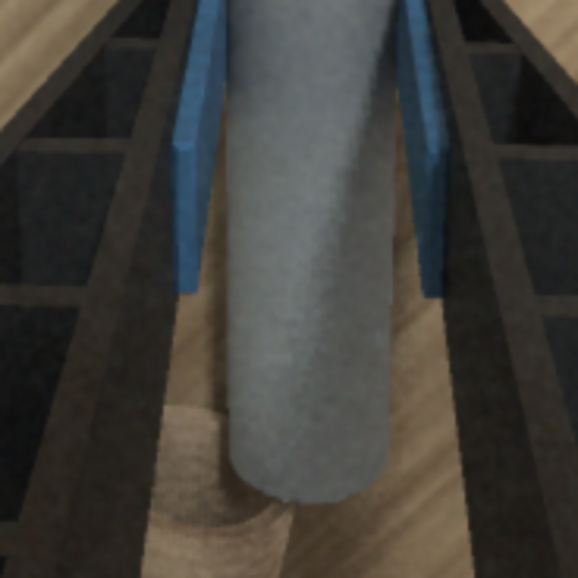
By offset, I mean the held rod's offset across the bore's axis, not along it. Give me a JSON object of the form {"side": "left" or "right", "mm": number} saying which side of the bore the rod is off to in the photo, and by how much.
{"side": "right", "mm": 8}

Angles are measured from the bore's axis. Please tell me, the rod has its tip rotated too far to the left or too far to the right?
Too far to the right.

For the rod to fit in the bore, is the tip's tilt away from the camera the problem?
Yes

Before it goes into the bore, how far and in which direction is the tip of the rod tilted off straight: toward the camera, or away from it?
2° away from the camera

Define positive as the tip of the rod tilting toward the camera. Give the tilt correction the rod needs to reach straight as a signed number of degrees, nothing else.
2

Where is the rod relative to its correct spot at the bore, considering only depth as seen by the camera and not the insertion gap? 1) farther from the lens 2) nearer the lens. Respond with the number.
1
